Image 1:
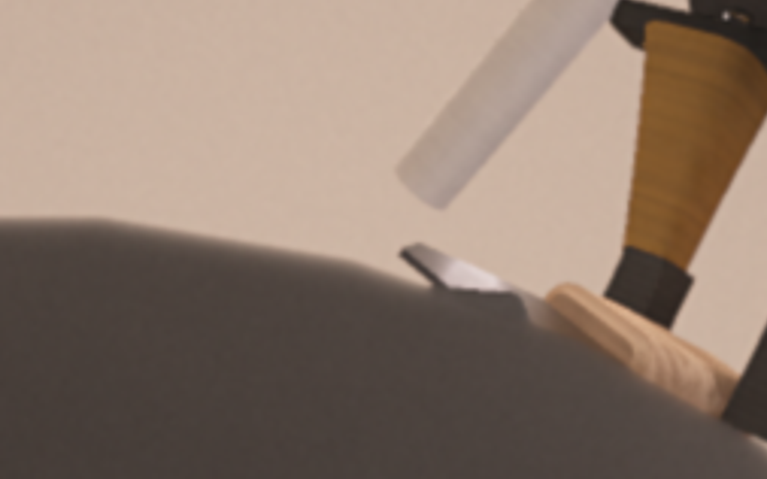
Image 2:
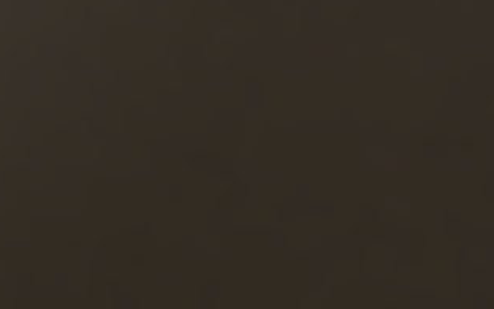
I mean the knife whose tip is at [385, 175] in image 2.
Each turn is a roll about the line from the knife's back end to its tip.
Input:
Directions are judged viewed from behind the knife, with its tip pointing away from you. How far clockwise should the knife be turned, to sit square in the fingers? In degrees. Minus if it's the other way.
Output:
+13
